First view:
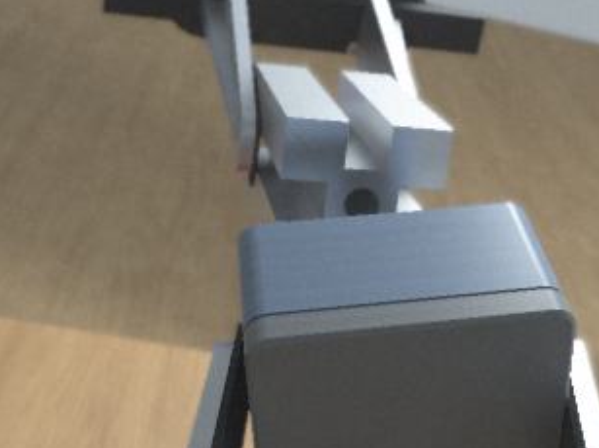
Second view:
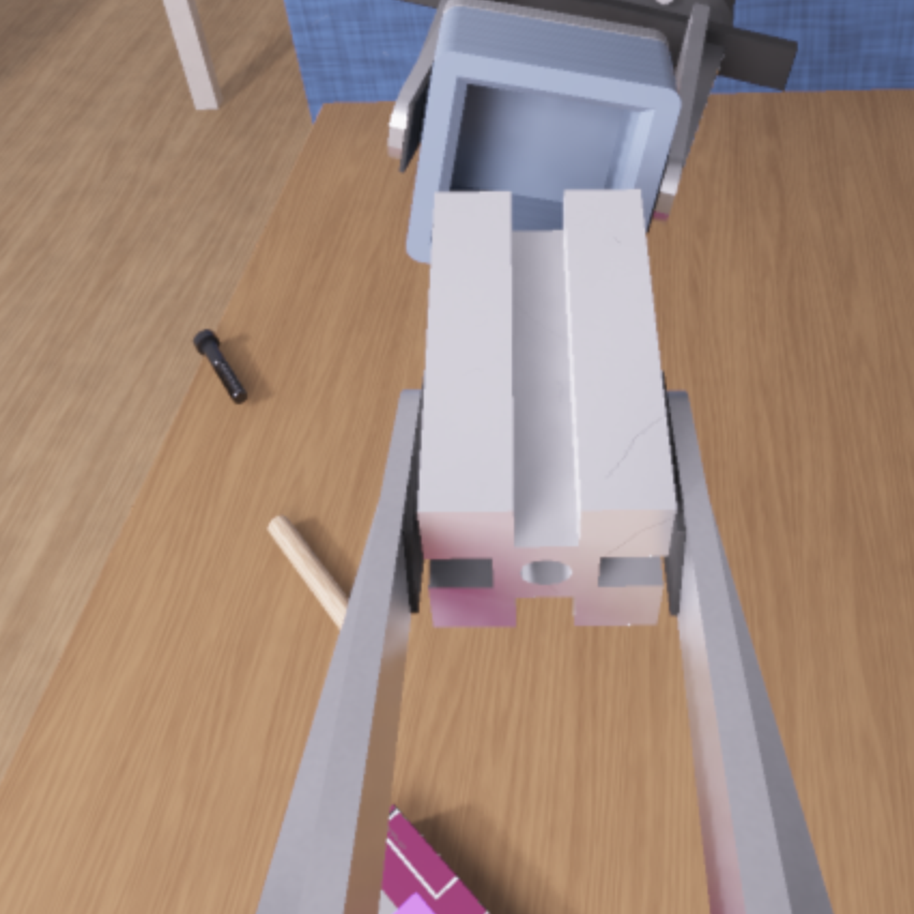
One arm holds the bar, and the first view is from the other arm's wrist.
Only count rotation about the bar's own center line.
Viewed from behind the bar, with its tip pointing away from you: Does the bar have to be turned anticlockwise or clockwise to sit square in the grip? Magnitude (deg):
0°
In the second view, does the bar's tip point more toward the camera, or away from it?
away
